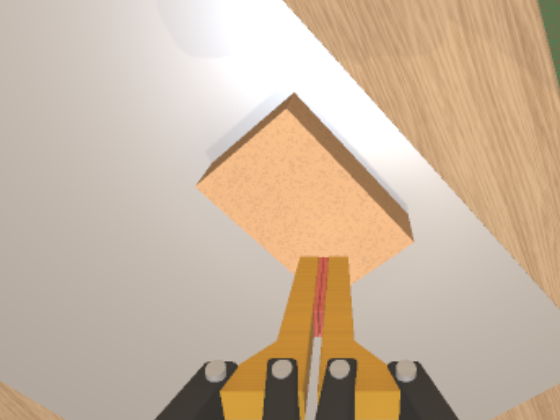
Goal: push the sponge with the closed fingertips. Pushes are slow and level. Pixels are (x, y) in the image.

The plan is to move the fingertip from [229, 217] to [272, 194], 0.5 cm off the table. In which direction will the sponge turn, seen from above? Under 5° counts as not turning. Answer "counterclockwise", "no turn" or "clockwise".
clockwise
